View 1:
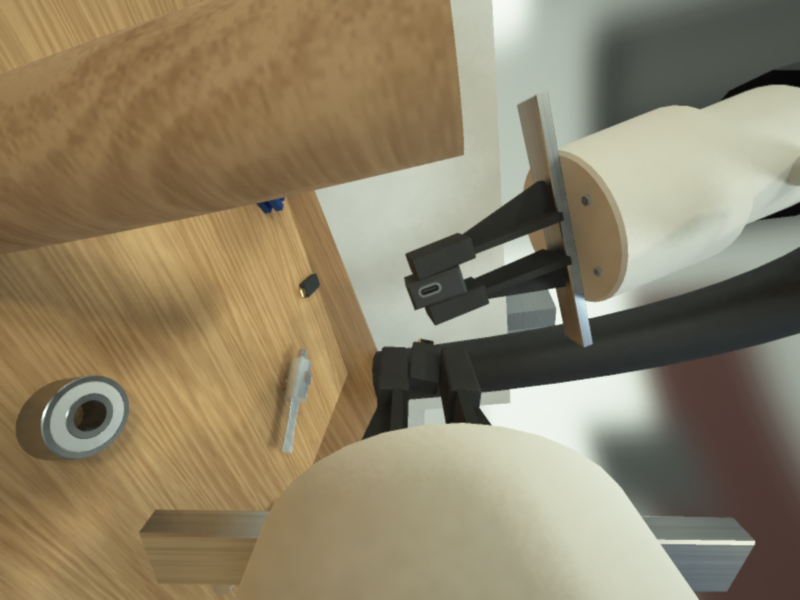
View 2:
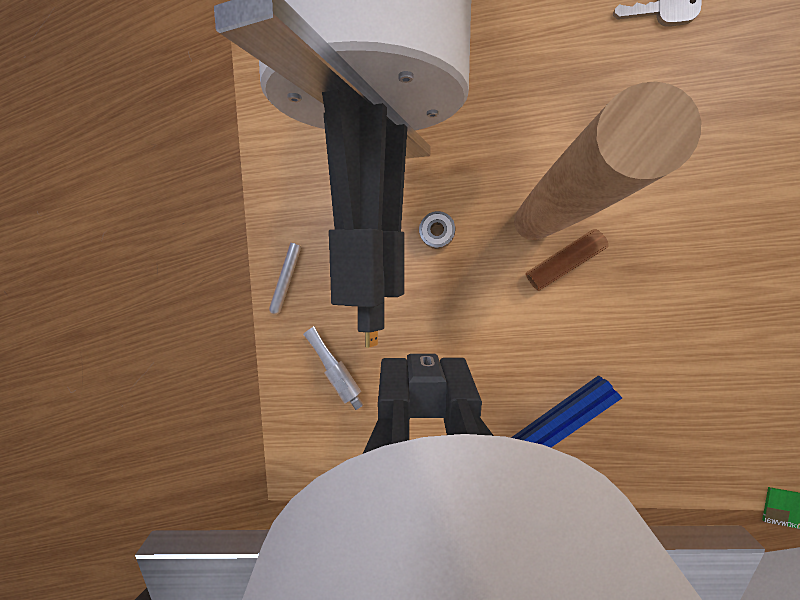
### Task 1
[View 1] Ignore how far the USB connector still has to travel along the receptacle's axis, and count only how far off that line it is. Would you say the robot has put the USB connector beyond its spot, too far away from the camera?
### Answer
Yes
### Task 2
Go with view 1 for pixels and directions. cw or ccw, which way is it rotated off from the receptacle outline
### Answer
cw
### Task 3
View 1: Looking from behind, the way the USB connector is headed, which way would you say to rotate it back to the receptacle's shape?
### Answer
Counterclockwise.
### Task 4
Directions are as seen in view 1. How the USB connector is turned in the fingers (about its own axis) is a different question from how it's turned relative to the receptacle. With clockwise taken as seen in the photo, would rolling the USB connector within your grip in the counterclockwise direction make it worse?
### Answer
No
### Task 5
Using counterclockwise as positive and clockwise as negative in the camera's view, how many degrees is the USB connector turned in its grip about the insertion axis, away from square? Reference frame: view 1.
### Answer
-7.8°
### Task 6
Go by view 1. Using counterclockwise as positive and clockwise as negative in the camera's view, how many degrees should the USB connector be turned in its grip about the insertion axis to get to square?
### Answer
+7.8°
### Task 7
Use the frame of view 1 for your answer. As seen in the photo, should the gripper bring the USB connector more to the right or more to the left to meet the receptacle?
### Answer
It should bring it more to the right.
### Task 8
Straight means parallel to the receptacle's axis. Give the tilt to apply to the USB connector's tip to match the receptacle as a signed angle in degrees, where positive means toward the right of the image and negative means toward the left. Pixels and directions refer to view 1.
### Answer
-8.8°
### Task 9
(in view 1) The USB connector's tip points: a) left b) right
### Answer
b
